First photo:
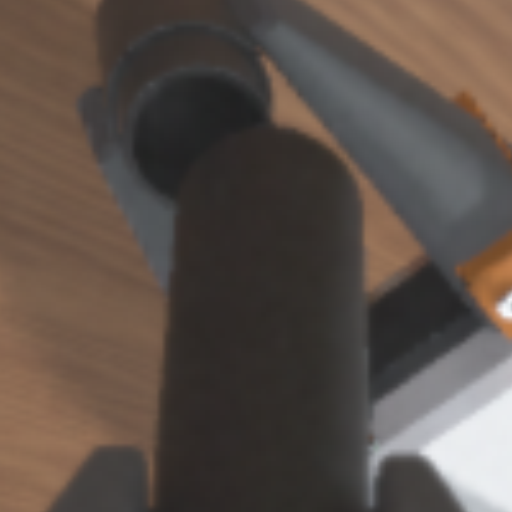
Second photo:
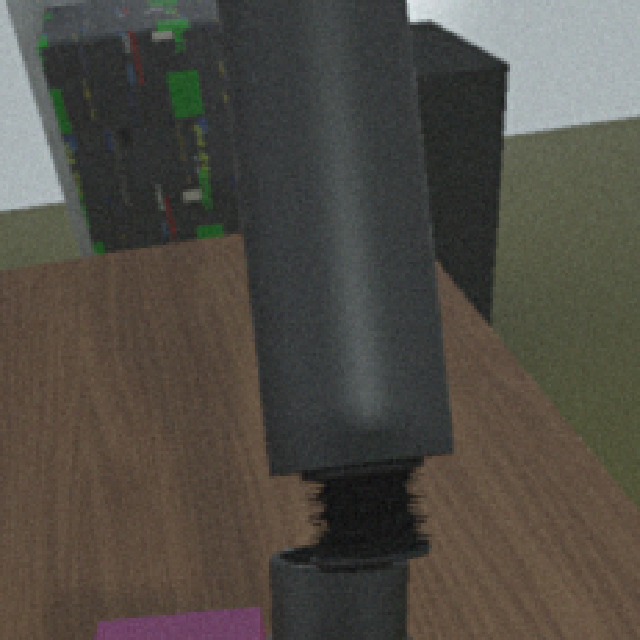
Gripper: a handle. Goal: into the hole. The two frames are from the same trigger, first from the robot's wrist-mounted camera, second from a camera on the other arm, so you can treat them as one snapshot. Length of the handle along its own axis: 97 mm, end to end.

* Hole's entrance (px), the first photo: [199, 142]
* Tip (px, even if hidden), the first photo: [270, 180]
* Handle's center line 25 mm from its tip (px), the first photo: [268, 267]
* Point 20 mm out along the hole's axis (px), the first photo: [216, 208]
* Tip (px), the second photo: [371, 559]
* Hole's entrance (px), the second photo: [339, 555]
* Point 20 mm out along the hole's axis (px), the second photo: [338, 399]
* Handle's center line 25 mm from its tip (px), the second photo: [348, 345]
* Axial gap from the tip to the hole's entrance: 0.1 cm
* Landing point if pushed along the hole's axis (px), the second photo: [371, 569]
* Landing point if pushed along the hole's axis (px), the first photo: [269, 176]

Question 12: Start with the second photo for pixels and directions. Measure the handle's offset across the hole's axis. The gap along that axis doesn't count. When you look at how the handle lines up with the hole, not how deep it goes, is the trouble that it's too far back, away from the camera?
No

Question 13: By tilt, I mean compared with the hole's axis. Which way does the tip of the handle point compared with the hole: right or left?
Right

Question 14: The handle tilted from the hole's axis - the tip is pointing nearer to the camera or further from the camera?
Nearer

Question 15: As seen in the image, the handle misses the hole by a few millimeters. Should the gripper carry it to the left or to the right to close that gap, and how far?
To the left, 4 mm

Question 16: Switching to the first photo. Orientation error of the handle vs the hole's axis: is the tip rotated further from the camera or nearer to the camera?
Further

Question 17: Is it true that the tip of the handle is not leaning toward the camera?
Yes

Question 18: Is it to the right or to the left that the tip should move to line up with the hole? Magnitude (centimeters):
Left, 0.7 cm
